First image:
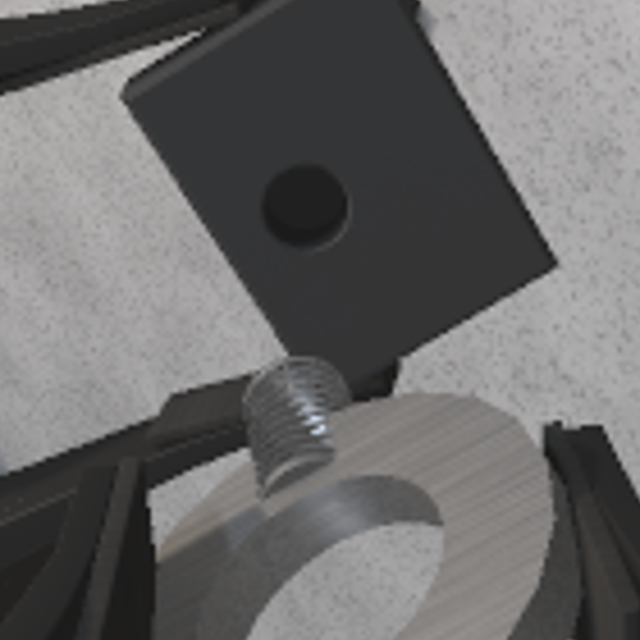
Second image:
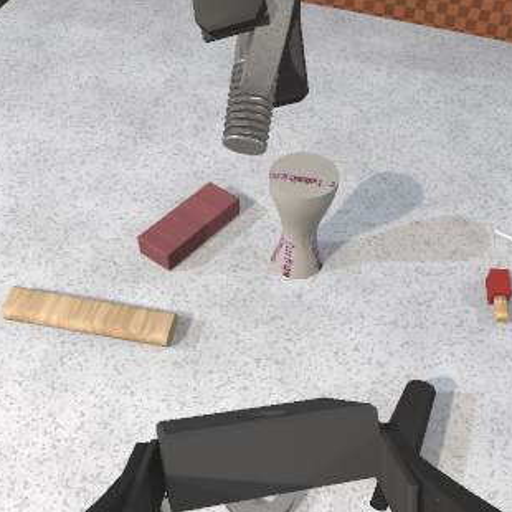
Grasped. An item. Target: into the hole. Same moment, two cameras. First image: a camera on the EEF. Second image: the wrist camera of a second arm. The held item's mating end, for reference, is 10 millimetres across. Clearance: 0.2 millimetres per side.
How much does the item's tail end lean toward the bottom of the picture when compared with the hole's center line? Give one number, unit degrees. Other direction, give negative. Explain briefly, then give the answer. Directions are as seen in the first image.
Tip at (296, 398)
30 mm back along its center line: (337, 614)
If it were straight, that would be at (297, 529)
The difference has a component of 92.4 px toward the bottom of the picture
At about 11.97 px/mm, that's 92.4 / 11.97 = 7.7 mm
Its tail end leans asin(7.7 / 30) = 15° that way, so its tip points toward the top of the picture
=> 15
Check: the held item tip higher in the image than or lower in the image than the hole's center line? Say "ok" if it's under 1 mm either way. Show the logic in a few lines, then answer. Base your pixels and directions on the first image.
Tip at (296, 398), hole at (306, 208)
Gap along the axis ≈ 57.3 mm
Pushed straight in, it lands at (294, 245)
Its miss has a component of 37.0 px toward the bottom of the picture
Scale that way ≈ 7.97 px/mm
Offset = 37.0 / 7.97 = 4.6 mm
=> lower
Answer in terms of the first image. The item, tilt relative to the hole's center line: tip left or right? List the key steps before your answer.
Tip at (296, 398)
30 mm back along its center line: (337, 614)
If it were straight, that would be at (297, 529)
The difference has a component of 38.3 px right
At about 13.18 px/mm, that's 38.3 / 13.18 = 2.9 mm
Its tail end leans asin(2.9 / 30) = 6° that way, so its tip points left
=> left
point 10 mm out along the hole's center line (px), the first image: (306, 227)
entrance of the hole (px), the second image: (261, 414)
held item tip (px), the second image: (244, 147)
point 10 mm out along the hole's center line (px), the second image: (255, 370)
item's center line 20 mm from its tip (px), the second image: (258, 49)
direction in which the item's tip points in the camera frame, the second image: [-0.15, 0.98, 0.08]
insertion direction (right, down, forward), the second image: [0.13, 0.99, 0.10]
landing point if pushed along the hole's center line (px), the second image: (278, 413)
